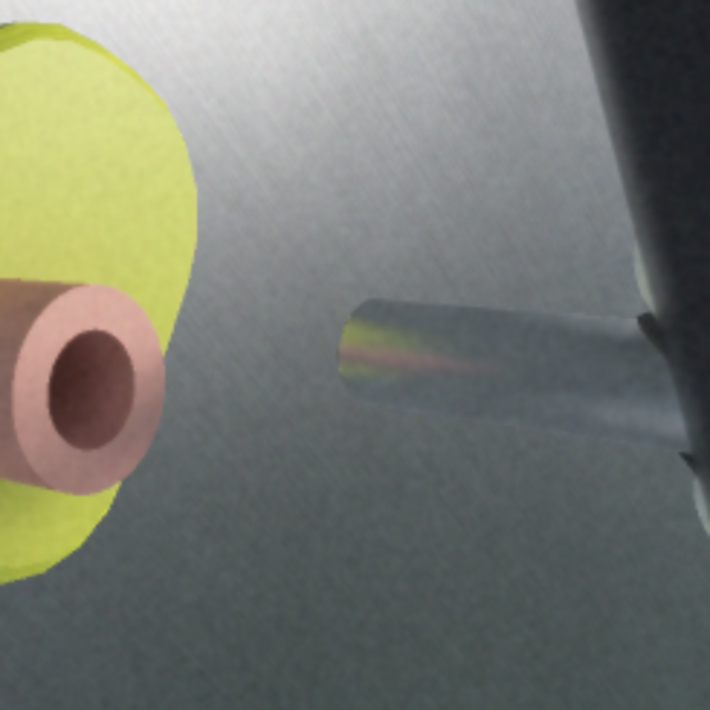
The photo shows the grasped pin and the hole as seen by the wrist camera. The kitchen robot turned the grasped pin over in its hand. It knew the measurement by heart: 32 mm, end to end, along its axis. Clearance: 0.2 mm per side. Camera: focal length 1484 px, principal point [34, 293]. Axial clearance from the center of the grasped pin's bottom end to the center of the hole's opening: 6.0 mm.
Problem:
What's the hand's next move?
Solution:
Swing the grasped pin's rear end 2° away from the camera, pivoting on its leading end. Shift the grasped pin 4 mm down in the image and 17 mm towards the camera. Then slide it straight in.
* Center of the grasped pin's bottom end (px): [369, 350]
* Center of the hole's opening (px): [92, 389]
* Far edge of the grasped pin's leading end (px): [401, 355]
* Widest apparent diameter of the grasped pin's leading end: 106 px
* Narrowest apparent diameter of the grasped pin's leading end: 66 px
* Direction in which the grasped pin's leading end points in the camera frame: [-0.63, -0.07, 0.77]
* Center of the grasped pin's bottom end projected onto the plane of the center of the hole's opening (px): [290, 343]
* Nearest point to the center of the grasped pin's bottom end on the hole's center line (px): [170, 401]
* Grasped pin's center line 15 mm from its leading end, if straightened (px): [603, 372]
